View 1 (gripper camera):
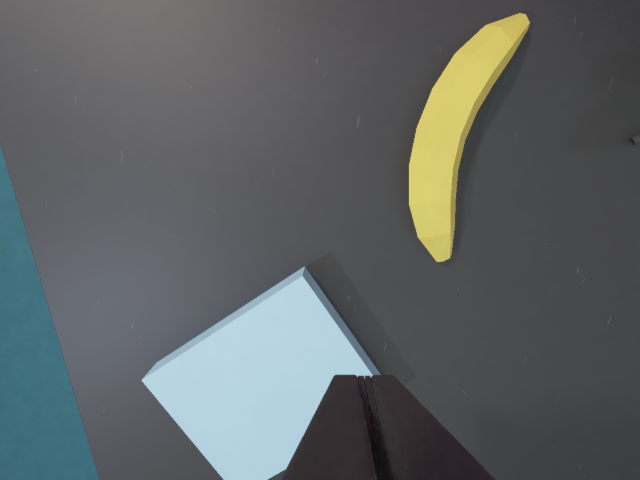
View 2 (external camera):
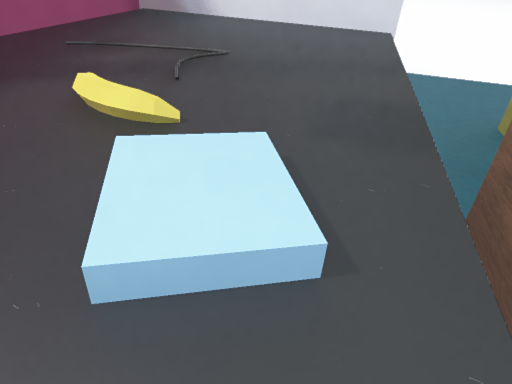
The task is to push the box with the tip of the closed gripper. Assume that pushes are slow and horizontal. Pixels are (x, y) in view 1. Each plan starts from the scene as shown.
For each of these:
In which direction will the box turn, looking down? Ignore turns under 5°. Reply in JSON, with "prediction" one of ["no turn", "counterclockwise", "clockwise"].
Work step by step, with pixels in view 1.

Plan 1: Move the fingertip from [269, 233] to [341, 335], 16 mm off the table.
Center of mass: [270, 383]
Looking along the push, its line passes 62 mm left of the center of mass.
Pushing on the left turns it clockwise.
Answer: {"prediction": "clockwise"}

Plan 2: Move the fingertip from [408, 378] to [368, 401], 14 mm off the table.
Center of mass: [270, 383]
Looking along the push, its line passes 47 mm left of the center of mass.
Pushing on the left turns it clockwise.
Answer: {"prediction": "clockwise"}

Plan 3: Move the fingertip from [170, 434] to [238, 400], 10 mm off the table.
Center of mass: [270, 383]
Looking along the push, its line passes 1 mm right of the center of mass.
That leaves almost no lever to turn it.
Answer: {"prediction": "no turn"}

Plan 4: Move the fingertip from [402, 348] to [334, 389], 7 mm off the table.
Center of mass: [270, 383]
Looking along the push, its line passes 32 mm left of the center of mass.
Pushing on the left turns it clockwise.
Answer: {"prediction": "clockwise"}

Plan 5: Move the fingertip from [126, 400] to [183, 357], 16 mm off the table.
Center of mass: [270, 383]
Looking along the push, its line passes 52 mm left of the center of mass.
Pushing on the left turns it clockwise.
Answer: {"prediction": "clockwise"}

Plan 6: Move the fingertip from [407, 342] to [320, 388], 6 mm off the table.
Center of mass: [270, 383]
Looking along the push, its line passes 24 mm left of the center of mass.
Pushing on the left turns it clockwise.
Answer: {"prediction": "clockwise"}
